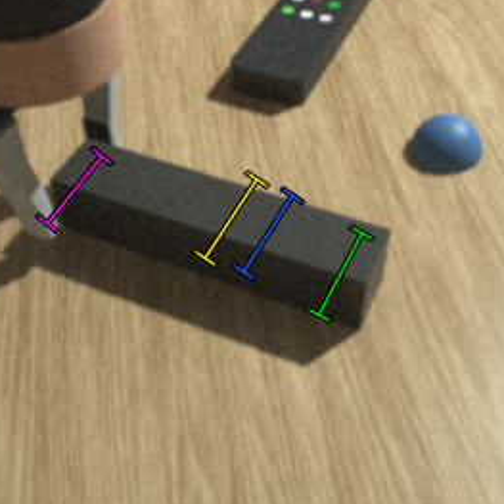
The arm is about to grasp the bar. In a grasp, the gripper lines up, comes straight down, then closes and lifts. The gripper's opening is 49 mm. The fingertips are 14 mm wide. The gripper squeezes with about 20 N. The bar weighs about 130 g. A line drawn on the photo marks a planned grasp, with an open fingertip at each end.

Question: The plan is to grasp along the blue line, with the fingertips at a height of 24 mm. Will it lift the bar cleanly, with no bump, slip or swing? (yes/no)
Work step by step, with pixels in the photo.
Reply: Open fingertips: (243, 271) and (292, 195)
Way in: clear.
The fingers overlap it by 7 mm from their tips.
Width at the pads: 31 mm
Once gripped, the pads press on it head-on.
Weight: about 130 g
Center of mass: (215, 228), 26 mm horizontally from the middle of where it's gripped
The pads can hold that.
Answer: yes
